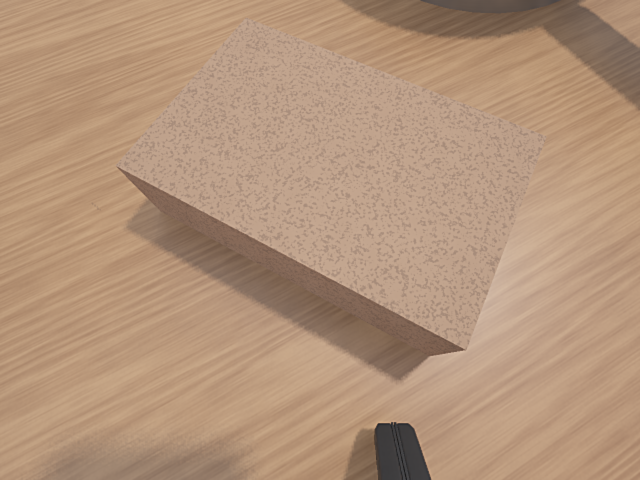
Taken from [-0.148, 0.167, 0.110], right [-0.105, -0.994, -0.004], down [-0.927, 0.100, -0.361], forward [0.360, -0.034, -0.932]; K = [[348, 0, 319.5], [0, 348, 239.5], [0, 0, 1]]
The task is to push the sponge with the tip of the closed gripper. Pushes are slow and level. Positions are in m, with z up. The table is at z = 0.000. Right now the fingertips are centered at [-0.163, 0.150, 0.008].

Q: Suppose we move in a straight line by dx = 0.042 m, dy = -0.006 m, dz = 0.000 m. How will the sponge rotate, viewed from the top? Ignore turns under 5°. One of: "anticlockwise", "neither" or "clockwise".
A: anticlockwise

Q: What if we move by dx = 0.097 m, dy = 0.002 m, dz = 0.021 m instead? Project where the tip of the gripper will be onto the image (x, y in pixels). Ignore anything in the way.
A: [340, 78]

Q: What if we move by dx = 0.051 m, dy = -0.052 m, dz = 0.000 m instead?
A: [526, 226]

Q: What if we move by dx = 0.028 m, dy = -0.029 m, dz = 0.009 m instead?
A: [490, 302]
